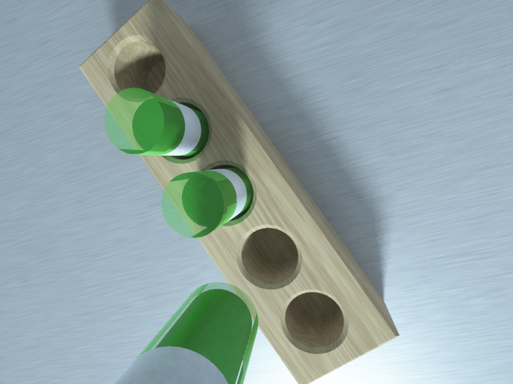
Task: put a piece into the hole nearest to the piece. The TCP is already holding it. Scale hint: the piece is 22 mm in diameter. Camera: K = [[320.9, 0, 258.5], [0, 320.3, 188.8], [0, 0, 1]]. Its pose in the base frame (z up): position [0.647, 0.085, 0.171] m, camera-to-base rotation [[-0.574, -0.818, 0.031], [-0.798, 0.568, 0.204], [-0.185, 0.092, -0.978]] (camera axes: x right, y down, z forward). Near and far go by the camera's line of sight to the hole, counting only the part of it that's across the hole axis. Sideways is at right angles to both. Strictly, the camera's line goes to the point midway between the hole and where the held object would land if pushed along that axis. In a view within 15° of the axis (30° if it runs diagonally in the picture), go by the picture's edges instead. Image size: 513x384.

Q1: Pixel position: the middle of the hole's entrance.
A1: (268,257)

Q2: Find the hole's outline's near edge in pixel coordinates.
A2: (282,232)

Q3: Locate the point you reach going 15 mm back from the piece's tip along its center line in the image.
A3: (205,347)

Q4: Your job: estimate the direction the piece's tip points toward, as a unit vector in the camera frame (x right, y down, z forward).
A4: [0.13, -0.07, 0.99]

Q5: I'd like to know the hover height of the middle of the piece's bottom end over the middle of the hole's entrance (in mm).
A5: 51.6

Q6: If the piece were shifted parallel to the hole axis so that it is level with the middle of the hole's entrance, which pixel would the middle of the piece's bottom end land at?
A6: (255,261)

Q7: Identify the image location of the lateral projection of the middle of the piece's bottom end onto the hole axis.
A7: (240,312)

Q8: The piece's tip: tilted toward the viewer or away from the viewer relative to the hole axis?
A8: away

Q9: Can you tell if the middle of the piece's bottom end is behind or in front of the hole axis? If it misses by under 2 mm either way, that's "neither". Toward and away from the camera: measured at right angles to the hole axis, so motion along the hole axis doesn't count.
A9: behind

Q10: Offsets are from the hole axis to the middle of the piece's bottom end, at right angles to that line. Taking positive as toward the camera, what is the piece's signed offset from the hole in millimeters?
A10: -4.8 mm

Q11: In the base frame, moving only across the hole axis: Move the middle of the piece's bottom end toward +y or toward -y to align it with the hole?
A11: -y

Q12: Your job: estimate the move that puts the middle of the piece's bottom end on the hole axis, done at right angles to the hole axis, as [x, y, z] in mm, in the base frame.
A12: [-1.5, -6.0, 0.0]

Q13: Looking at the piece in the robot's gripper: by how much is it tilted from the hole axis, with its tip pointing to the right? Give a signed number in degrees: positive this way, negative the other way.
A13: -2

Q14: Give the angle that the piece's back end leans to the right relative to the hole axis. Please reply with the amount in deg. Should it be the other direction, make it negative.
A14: 2

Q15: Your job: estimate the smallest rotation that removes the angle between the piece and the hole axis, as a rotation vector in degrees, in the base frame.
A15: [-3, 1, 0]

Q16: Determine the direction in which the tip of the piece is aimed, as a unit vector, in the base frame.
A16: [0.02, 0.06, -1.00]
